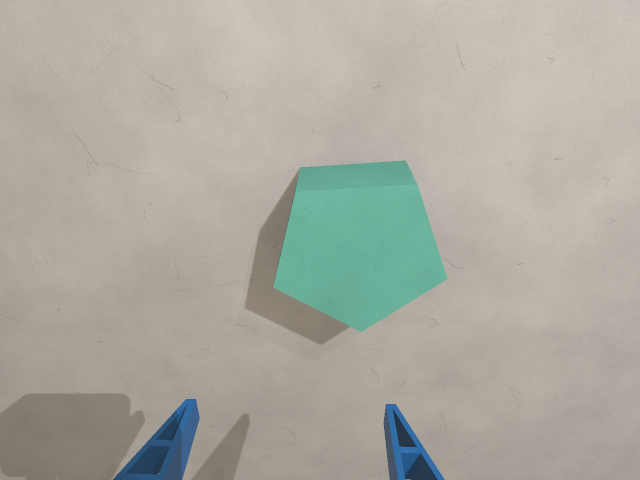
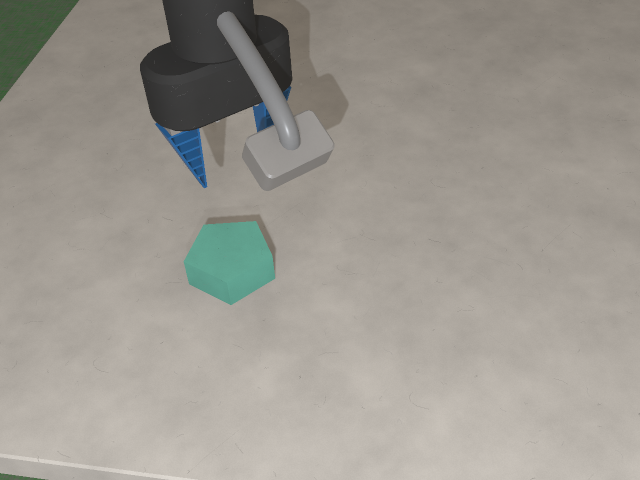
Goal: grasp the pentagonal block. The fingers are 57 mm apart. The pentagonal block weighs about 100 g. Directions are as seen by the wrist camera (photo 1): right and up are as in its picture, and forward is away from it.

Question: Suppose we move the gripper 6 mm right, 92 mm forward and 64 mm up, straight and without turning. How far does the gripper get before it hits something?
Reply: About 69 mm

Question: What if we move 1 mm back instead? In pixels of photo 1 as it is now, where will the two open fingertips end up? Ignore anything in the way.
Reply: [197, 409] and [384, 414]

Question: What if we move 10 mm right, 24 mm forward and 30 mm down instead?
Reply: [245, 464] and [402, 468]

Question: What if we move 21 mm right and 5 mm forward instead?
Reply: [267, 402] and [447, 406]

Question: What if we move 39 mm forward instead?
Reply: [226, 369] and [369, 372]

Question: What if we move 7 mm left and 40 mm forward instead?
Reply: [209, 368] and [350, 371]

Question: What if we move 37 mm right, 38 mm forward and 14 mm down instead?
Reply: [318, 404] and [462, 408]

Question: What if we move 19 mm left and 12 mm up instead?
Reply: [136, 370] and [322, 375]
